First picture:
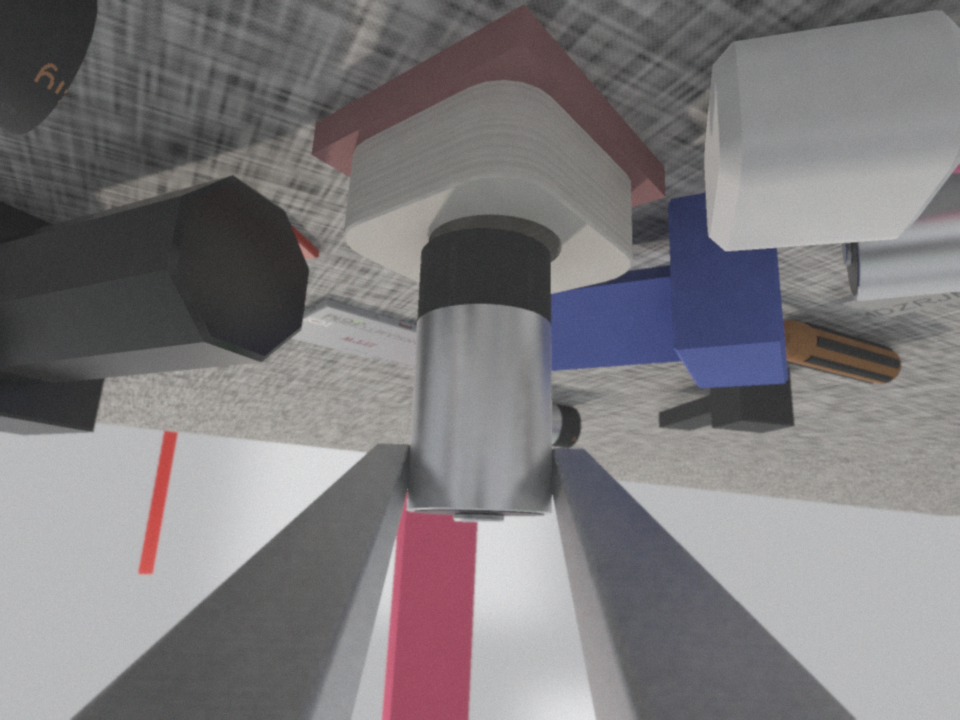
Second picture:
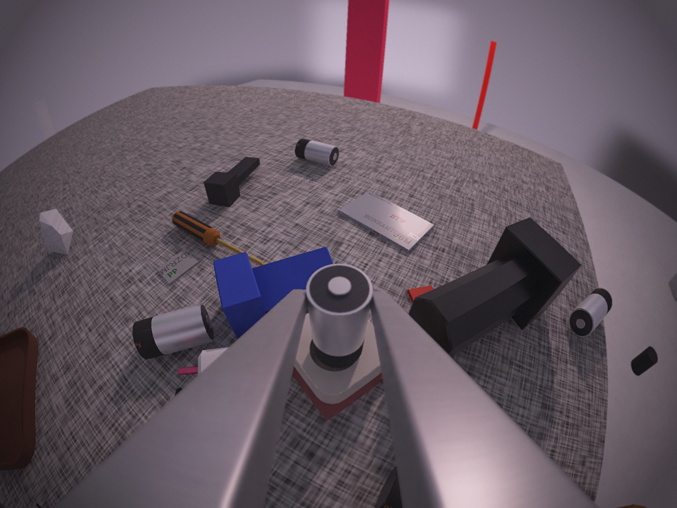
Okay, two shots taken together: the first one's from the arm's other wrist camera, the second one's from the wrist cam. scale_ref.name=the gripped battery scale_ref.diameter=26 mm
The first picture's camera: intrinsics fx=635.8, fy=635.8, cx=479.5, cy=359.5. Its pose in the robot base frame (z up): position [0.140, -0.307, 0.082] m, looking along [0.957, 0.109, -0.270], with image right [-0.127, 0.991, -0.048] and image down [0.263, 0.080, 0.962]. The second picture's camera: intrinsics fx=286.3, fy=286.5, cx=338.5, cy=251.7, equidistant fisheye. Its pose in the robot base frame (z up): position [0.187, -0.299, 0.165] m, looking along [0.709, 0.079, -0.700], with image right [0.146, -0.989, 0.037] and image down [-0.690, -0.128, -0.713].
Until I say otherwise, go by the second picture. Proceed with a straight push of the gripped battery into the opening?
Not yet. Move the gripped battery 2 mm left and 1 mm toward the camera. Then guide it straight in.
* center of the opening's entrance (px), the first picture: [494, 247]
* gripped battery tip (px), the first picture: [485, 257]
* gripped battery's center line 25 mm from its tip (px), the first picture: [482, 378]
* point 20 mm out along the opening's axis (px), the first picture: [490, 342]
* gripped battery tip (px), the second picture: [337, 345]
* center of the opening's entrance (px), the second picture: [334, 348]
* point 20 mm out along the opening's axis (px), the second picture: [335, 330]
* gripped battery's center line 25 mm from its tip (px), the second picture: [338, 321]
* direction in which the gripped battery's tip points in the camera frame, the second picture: [-0.01, 0.71, 0.70]
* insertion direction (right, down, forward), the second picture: [-0.04, 0.71, 0.70]
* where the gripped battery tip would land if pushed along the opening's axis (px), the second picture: [337, 347]
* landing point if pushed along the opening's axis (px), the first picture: [486, 248]
